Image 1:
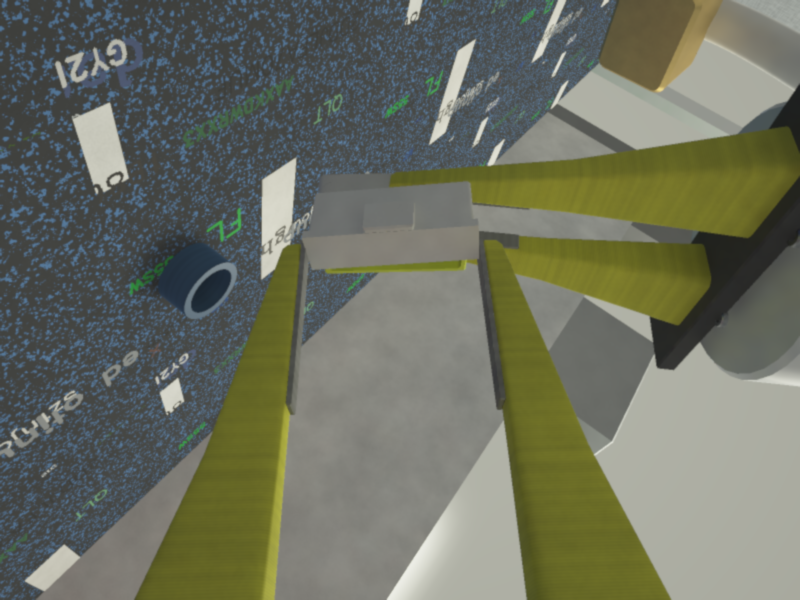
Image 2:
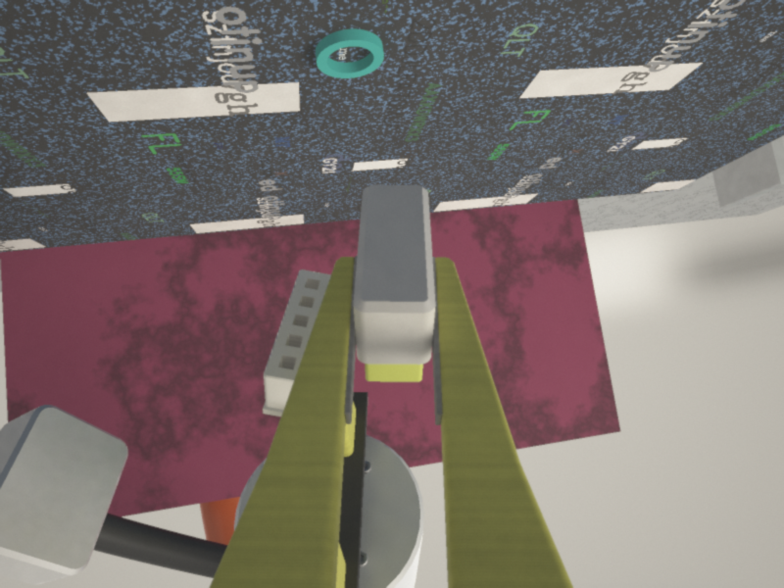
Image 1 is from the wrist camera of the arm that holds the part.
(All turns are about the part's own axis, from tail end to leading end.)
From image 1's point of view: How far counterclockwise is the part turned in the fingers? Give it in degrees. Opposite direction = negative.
6
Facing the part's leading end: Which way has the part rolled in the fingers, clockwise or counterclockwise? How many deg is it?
Clockwise, 6°
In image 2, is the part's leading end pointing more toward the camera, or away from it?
Toward
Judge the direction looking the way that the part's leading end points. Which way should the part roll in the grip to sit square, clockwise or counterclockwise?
Clockwise
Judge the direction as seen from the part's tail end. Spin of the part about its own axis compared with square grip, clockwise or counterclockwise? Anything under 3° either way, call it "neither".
Counterclockwise
